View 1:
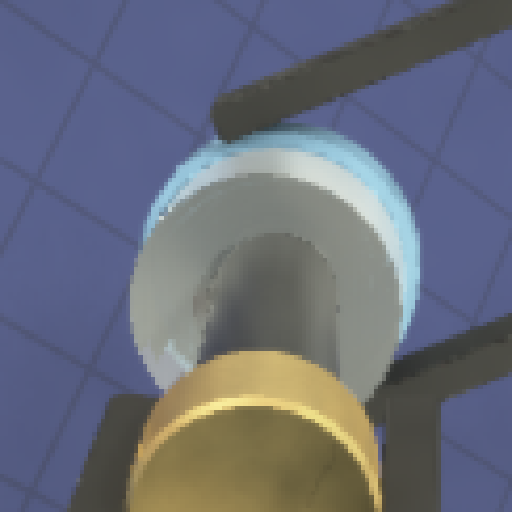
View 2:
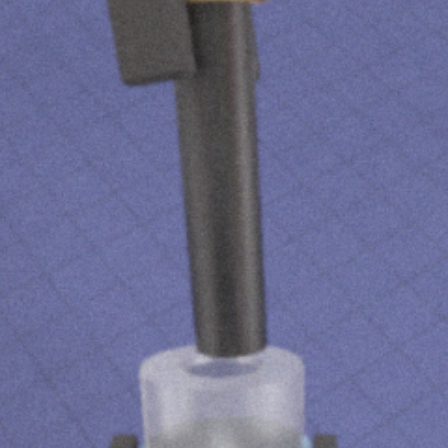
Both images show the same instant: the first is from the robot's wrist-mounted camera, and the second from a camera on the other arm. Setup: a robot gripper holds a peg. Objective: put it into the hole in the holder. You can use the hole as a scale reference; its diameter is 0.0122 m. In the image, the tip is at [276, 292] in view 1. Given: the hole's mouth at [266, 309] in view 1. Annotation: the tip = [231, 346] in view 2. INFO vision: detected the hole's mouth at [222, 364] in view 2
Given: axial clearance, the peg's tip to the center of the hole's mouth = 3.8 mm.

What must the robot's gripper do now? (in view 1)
Tilt the peg's rear end 3° to the left, pivoting on its tip. Shift the peg 1.4 mm to the left and 2.6 mm toward the bottom of the picture. Then push it straight in.
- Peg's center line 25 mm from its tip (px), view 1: [269, 364]
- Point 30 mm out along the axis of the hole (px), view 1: [234, 398]
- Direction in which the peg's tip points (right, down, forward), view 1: [-0.08, -0.29, 0.95]
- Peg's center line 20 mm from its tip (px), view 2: [223, 223]
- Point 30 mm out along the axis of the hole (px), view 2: [214, 180]
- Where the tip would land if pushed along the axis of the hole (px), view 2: [232, 368]
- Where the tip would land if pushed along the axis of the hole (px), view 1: [279, 283]
